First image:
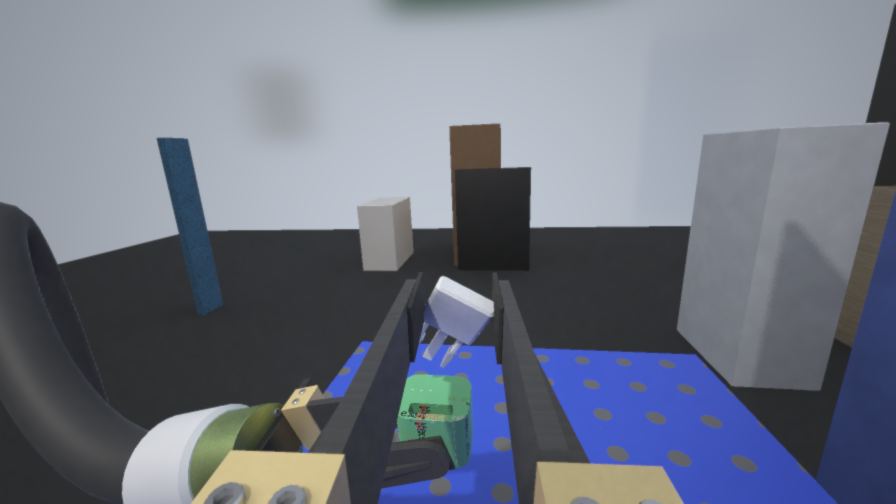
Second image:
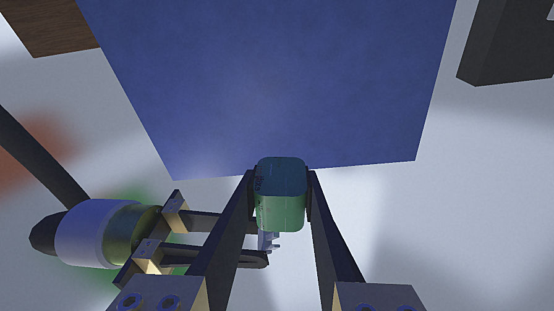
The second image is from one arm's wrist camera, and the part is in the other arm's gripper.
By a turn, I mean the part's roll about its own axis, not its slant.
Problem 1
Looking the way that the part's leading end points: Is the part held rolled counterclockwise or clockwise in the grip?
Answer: Clockwise
